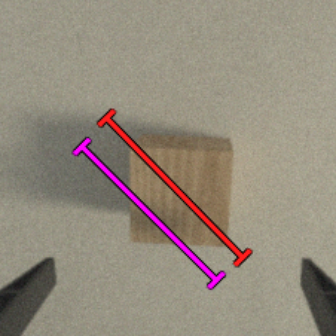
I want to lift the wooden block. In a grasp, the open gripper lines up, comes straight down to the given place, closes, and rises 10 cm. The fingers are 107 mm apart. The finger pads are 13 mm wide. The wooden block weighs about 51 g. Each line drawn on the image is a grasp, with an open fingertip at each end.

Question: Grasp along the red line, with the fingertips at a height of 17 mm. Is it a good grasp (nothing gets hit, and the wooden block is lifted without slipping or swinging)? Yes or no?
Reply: Yes
